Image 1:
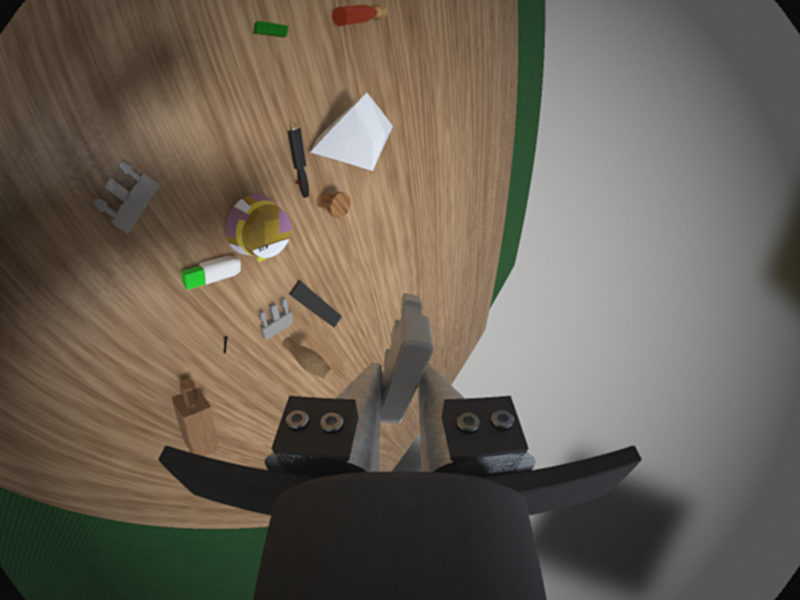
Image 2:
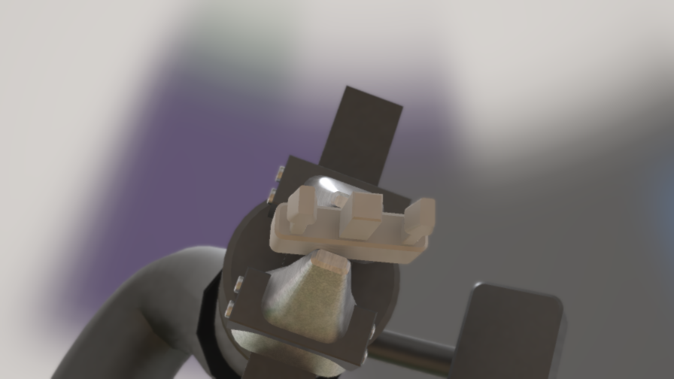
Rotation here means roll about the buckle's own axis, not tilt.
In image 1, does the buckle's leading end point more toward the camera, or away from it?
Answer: away
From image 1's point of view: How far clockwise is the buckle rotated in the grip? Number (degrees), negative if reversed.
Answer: 15
